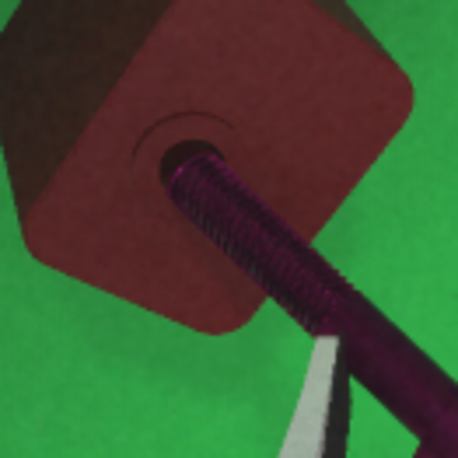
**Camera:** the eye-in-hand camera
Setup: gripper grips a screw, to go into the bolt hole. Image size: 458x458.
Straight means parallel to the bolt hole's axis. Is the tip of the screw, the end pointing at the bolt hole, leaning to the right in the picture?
No
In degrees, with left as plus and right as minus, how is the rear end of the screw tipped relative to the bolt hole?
-19°
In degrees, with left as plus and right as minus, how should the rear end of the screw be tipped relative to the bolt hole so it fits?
+19°
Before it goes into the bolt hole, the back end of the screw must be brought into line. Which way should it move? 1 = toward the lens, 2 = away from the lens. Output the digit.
1
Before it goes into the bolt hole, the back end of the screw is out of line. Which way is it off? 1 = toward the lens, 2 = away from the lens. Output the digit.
2
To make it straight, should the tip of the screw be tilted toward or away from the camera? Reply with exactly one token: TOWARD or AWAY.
AWAY
